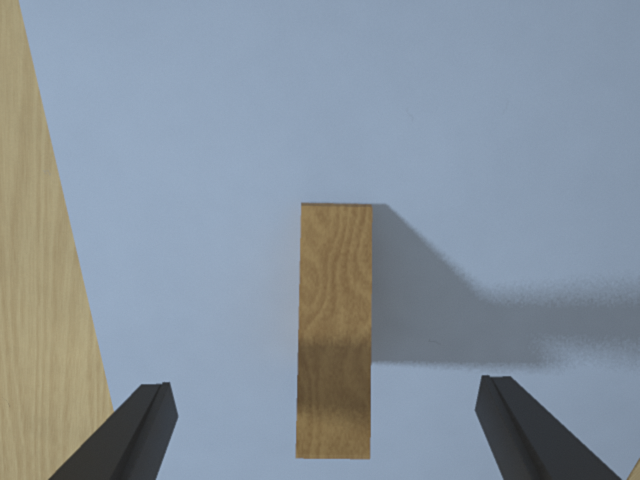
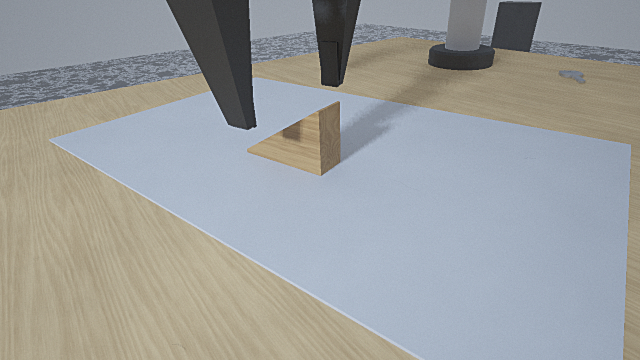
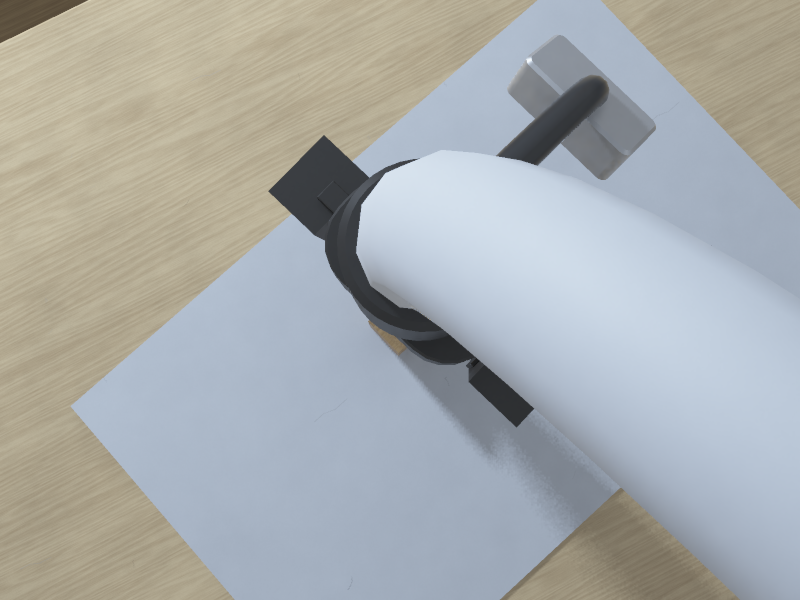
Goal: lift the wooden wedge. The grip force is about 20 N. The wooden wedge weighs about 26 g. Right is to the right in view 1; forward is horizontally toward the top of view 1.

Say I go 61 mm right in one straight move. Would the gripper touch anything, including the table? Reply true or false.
false
